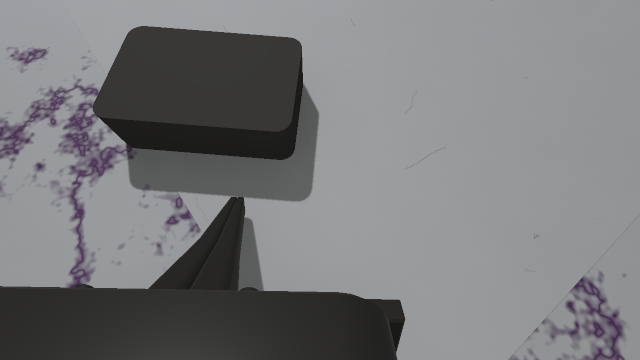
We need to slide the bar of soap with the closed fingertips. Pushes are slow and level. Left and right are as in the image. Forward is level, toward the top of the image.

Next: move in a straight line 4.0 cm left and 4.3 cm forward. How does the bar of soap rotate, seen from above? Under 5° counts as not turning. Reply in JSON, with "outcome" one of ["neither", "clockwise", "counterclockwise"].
{"outcome": "clockwise"}
